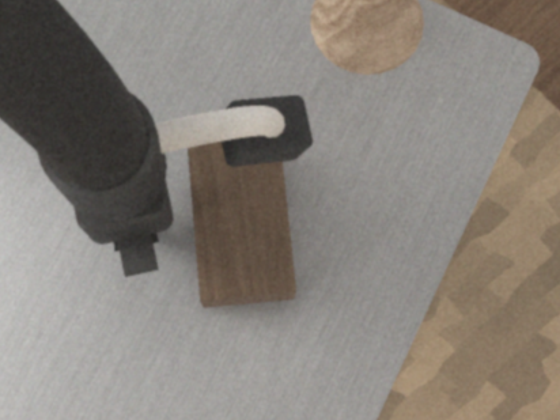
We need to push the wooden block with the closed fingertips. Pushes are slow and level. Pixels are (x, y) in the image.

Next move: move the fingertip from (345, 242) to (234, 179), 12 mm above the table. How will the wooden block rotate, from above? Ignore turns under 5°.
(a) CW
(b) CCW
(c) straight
b
